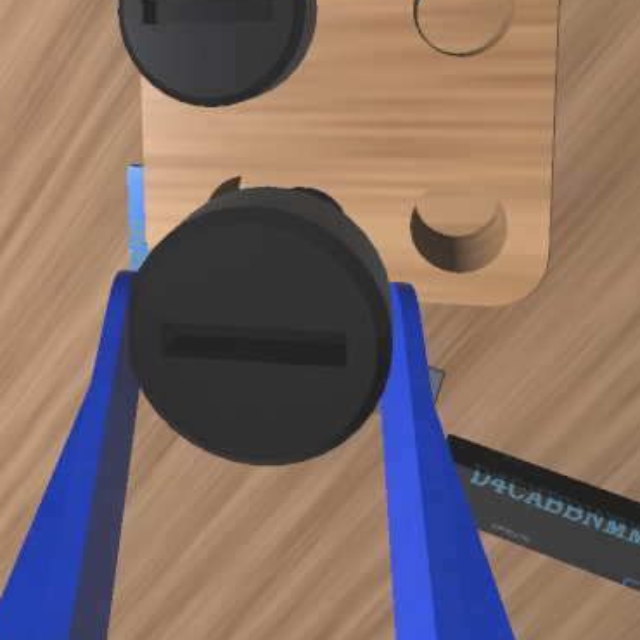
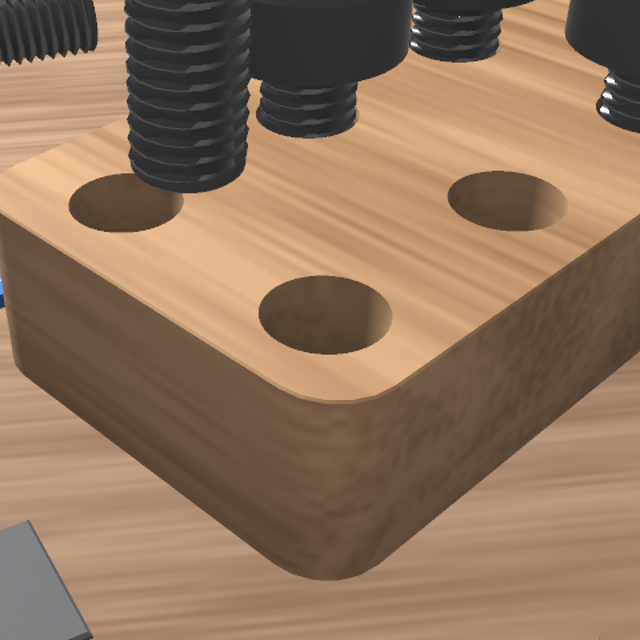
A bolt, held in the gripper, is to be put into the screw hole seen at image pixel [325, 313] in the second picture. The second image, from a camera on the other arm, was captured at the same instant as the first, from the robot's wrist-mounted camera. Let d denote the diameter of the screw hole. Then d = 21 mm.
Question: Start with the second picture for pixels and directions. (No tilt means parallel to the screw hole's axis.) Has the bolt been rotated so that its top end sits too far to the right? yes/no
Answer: yes
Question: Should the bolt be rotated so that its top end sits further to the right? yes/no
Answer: no
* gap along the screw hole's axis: 13.5 mm
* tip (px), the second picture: (188, 163)
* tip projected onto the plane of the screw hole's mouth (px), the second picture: (190, 232)
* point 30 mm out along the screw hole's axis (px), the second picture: (334, 141)
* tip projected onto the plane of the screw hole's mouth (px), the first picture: (313, 217)
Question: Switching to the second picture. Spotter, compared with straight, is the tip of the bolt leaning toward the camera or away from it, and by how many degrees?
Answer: Away from the camera, 2.1°
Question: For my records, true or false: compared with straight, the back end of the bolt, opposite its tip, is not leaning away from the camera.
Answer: True
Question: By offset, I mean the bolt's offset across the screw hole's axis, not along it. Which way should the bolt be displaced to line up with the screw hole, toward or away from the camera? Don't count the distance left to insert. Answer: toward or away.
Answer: toward
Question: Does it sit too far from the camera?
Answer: Yes.
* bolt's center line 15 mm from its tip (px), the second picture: (188, 81)
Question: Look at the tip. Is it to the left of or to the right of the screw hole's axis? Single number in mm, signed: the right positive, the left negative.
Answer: -22.3
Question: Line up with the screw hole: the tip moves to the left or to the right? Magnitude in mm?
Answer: right, 22.3 mm
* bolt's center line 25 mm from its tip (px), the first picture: (289, 261)
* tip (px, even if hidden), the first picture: (304, 230)
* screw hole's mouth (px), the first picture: (458, 227)
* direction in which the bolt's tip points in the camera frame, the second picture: [0.00, 0.76, 0.65]
